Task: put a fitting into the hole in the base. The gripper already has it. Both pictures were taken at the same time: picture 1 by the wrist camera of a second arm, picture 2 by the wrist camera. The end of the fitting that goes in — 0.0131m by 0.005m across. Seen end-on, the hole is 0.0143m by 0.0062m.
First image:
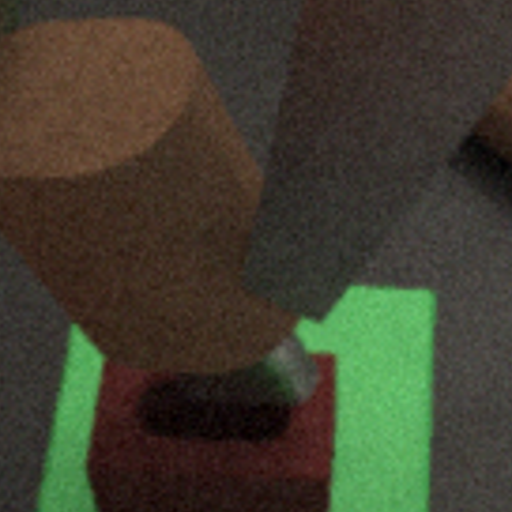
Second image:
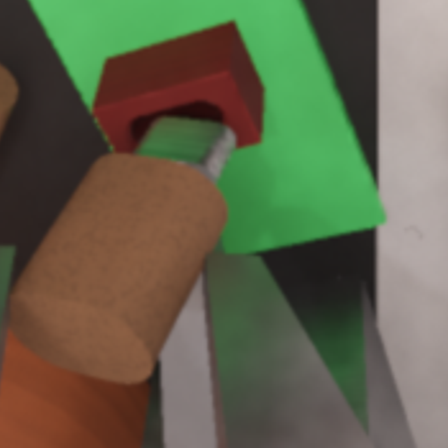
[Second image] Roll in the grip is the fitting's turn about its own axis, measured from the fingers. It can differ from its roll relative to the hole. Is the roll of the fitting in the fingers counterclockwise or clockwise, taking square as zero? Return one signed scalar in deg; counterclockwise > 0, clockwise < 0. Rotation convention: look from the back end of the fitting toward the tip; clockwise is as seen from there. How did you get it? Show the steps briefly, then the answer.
Across its tip, its midline runs from (155, 127) to (234, 137)
Square in the fingers, that would run from (154, 118) to (235, 146)
So it's rolled about 17° counterclockwise
=> 17
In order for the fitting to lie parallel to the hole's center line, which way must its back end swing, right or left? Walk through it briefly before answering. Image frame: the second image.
Tip at (194, 132)
30 mm back along its center line: (103, 290)
If it were straight, that would be at (172, 285)
The difference has a component of 68.3 px left
At about 8.24 px/mm, that's 68.3 / 8.24 = 8.3 mm
Its back end leans asin(8.3 / 30) = 16° that way, so its tip points right
=> Right
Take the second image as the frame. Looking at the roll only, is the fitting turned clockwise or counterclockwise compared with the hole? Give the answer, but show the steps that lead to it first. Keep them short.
Across its tip, its midline runs from (155, 127) to (234, 137)
Matched to the hole, that would run from (158, 134) to (232, 130)
So it's rolled about 11° clockwise
=> Clockwise
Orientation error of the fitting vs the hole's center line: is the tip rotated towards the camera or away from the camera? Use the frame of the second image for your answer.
Towards
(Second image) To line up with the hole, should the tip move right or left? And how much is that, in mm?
Left, 2.8 mm
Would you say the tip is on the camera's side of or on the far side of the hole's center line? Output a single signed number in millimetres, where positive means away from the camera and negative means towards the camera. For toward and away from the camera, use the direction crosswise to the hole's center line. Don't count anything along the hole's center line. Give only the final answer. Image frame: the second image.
-2.4
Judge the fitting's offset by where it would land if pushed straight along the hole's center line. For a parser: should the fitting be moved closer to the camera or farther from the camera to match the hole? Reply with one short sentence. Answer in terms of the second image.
It should be moved farther from the camera.
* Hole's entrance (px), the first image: (214, 406)
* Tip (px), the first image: (252, 381)
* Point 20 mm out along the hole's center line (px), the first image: (198, 278)
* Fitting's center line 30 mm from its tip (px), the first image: (109, 167)
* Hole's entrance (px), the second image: (175, 128)
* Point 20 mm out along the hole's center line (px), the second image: (160, 220)
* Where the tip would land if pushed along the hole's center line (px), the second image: (196, 117)
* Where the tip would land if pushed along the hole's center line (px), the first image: (254, 401)
